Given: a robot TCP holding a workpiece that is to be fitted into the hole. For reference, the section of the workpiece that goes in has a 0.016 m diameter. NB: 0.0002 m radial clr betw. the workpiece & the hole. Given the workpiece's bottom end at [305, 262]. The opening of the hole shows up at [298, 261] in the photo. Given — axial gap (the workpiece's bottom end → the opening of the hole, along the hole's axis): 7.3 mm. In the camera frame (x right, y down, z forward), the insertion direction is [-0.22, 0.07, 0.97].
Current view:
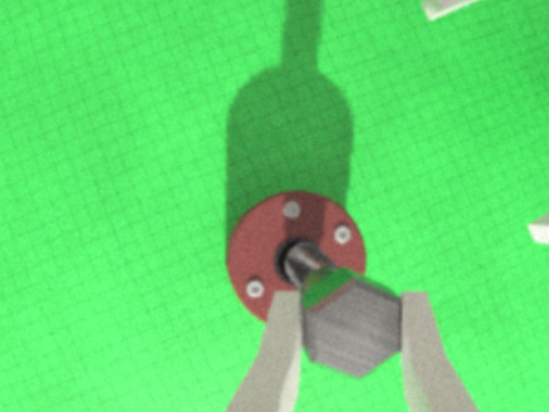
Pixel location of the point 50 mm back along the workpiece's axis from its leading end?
[334, 301]

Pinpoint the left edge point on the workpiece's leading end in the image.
[286, 262]

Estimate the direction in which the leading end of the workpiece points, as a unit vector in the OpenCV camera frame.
[-0.23, -0.11, 0.97]

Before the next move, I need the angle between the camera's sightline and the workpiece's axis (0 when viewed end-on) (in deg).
17°

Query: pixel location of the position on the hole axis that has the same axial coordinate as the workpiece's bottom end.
[301, 262]

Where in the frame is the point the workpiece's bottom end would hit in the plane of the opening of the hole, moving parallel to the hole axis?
[302, 261]

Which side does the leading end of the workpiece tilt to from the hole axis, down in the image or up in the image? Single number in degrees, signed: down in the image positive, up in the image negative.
-11

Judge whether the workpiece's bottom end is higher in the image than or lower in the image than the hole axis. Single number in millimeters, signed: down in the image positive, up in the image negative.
0.0
